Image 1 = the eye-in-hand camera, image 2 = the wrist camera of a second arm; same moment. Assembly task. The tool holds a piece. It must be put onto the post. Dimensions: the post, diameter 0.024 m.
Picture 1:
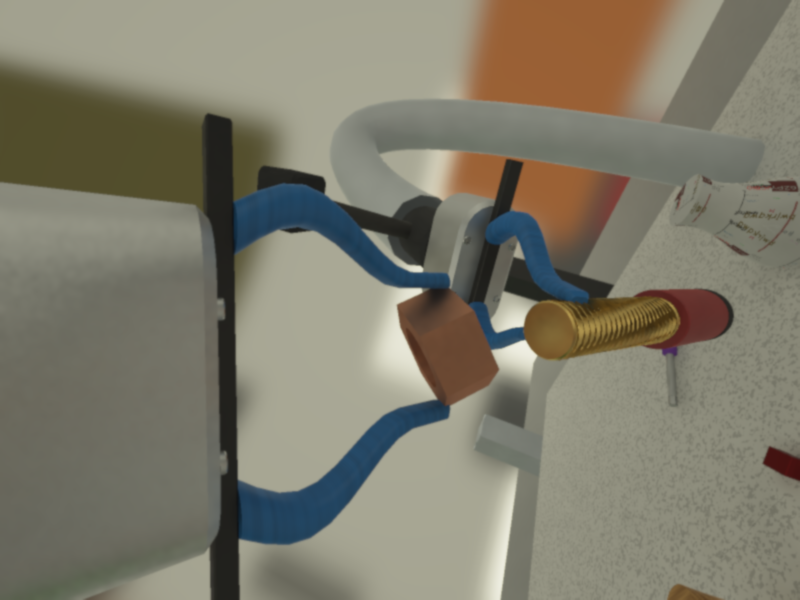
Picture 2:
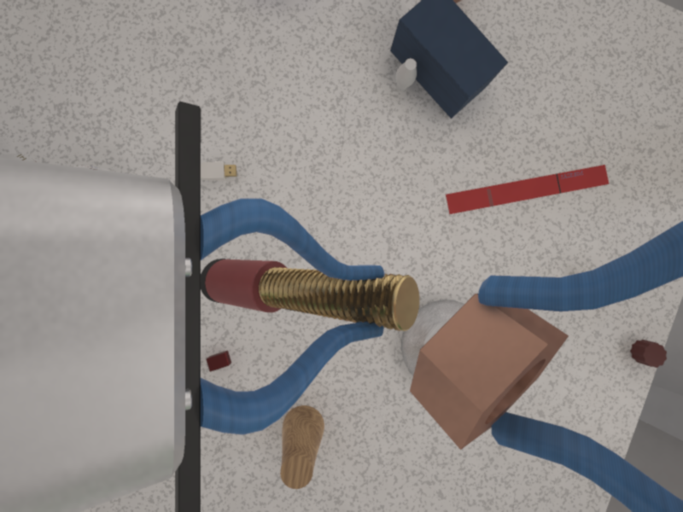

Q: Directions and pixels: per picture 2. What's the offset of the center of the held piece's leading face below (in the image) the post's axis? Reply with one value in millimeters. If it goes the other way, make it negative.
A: 10.9
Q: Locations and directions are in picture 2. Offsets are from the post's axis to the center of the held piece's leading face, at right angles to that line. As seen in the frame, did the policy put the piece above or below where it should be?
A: Below
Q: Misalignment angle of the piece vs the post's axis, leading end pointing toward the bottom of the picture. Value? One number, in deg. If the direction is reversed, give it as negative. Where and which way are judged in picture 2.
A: -32
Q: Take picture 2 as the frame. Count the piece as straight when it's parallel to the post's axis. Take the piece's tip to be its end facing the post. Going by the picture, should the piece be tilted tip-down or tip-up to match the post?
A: tip-down
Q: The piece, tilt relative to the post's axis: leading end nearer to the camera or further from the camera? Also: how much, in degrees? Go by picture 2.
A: 4° further
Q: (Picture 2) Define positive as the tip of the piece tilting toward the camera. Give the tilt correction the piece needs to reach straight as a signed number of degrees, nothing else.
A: 4
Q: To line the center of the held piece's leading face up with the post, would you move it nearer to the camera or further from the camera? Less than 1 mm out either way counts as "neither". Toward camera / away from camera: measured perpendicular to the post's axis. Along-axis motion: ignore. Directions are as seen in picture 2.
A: further
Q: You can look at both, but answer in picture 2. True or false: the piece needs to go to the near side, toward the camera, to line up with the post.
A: False
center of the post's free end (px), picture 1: (546, 330)
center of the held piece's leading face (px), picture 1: (466, 334)
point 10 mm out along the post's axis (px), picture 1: (529, 332)
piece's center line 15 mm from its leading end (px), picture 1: (432, 351)
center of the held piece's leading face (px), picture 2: (457, 341)
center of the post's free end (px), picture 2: (408, 303)
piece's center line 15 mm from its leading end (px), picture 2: (498, 377)
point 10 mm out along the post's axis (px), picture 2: (431, 306)
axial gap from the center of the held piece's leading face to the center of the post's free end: 25.1 mm
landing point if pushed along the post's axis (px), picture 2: (389, 328)
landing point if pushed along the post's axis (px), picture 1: (511, 330)
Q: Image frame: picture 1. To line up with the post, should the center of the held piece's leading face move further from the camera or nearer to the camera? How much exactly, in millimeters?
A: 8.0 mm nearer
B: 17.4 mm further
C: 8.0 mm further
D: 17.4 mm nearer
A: D
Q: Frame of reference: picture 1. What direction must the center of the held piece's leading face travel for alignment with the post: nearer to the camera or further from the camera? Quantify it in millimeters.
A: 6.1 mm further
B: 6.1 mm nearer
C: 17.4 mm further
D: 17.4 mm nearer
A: D
